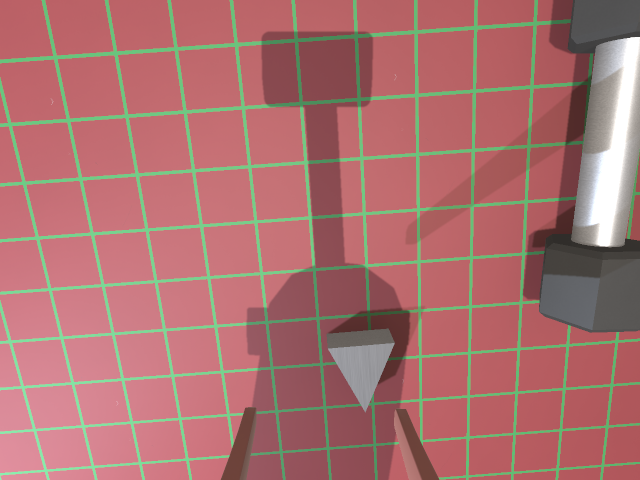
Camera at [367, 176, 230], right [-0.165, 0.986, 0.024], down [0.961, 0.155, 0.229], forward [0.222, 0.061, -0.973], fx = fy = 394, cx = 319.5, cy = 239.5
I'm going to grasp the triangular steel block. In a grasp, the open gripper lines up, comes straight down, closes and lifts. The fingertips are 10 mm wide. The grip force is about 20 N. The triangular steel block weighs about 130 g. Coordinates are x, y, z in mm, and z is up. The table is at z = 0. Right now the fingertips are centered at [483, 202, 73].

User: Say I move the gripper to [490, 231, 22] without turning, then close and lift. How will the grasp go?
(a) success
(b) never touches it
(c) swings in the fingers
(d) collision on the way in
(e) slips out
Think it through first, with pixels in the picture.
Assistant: Open fingertips: [314, 373] and [420, 374]
Their height above the table: 22 mm
Way in: clear.
Between the pads: nothing. They close 3 mm short of it.
Answer: b

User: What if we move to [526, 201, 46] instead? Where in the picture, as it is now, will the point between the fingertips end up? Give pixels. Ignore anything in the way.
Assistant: [308, 448]

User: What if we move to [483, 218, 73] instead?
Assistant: [359, 419]

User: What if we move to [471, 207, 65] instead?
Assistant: [340, 381]

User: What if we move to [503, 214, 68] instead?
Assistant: [341, 446]

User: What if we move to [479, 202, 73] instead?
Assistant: [327, 406]

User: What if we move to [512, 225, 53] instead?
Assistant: [357, 442]
